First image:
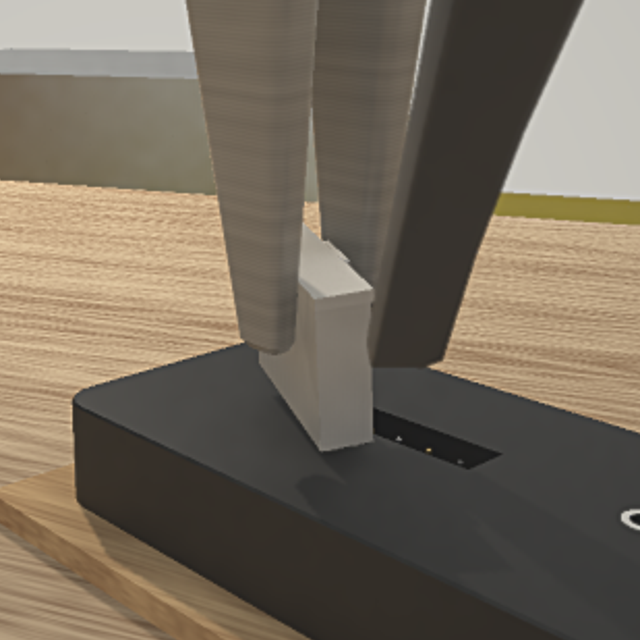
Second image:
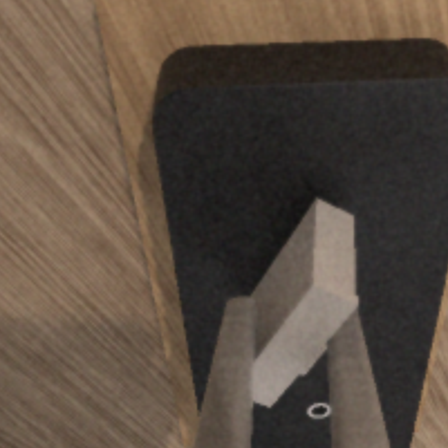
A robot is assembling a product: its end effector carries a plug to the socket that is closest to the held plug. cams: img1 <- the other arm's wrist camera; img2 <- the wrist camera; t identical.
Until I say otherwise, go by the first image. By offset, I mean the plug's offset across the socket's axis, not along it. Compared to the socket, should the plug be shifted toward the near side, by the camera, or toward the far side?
Toward the near side, 3.3 mm.

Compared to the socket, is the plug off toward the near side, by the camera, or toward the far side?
Toward the far side, 3.3 mm.

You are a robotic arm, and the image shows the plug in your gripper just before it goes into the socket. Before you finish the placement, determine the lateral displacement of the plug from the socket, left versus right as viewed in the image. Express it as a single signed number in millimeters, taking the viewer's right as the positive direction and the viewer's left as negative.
-14.4 mm

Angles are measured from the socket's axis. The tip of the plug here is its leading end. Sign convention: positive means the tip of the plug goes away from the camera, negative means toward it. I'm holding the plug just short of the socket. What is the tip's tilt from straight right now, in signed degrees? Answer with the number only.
7

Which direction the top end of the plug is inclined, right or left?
It is inclined to the left.

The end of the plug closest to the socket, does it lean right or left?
It leans right.

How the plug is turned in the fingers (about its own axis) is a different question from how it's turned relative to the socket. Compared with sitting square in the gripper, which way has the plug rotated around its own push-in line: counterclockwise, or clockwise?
It has rotated clockwise, by 28 degrees.

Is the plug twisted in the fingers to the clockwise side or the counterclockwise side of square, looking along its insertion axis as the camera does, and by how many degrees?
the clockwise side, 28 degrees

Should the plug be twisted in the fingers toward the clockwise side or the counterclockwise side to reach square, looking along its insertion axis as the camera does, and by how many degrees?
the counterclockwise side, 28 degrees

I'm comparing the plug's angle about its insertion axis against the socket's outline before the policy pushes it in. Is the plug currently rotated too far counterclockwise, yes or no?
No.

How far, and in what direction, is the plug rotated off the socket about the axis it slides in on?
28 degrees clockwise

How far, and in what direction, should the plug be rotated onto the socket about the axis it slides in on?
28 degrees counterclockwise
